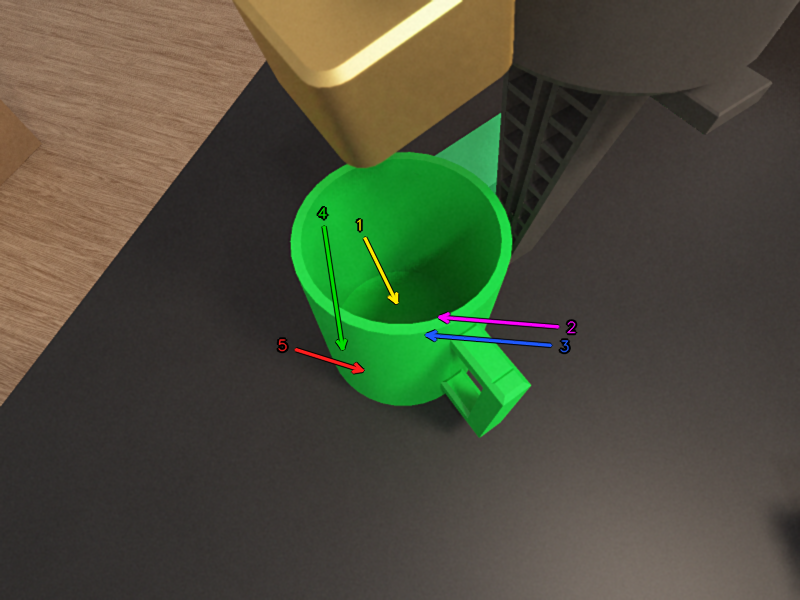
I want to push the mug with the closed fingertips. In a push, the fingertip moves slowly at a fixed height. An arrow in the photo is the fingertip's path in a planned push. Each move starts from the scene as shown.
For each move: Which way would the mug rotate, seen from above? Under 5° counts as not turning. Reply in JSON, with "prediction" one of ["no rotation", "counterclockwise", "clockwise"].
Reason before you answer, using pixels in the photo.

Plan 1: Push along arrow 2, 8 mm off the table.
Center of mass: (410, 309)
Path: (557, 326) to (440, 317)
Looking along the push, its line passes 12 mm right of the center of mass.
Pushing on the right turns it counterclockwise.
Answer: {"prediction": "counterclockwise"}

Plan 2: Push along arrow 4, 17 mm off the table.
Center of mass: (410, 309)
Path: (324, 227) to (342, 348)
Looking along the push, its line passes 34 mm right of the center of mass.
Pushing on the right turns it counterclockwise.
Answer: {"prediction": "counterclockwise"}
